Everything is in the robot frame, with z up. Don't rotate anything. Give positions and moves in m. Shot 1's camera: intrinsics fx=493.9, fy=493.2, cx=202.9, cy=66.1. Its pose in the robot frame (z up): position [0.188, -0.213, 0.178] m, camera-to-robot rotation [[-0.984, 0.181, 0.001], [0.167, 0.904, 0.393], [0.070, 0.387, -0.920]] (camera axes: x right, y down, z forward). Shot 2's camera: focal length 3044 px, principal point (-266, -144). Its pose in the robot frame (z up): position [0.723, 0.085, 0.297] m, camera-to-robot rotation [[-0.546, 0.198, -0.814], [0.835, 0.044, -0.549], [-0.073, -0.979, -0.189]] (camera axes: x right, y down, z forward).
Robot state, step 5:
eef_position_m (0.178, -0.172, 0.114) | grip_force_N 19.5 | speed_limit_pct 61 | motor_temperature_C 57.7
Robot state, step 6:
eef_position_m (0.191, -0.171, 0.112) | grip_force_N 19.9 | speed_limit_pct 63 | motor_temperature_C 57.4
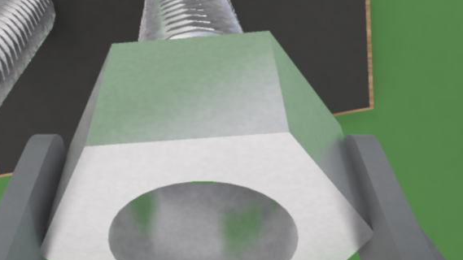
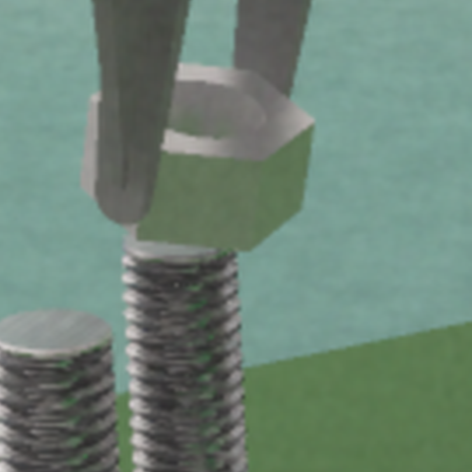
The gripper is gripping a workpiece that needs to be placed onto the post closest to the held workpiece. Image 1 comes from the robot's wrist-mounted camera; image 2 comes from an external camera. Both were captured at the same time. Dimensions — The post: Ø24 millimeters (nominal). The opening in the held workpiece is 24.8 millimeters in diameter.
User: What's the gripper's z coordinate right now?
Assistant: 0.112 m

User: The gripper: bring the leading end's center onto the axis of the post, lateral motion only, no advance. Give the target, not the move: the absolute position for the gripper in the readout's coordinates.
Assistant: (0.191, -0.174, 0.112)
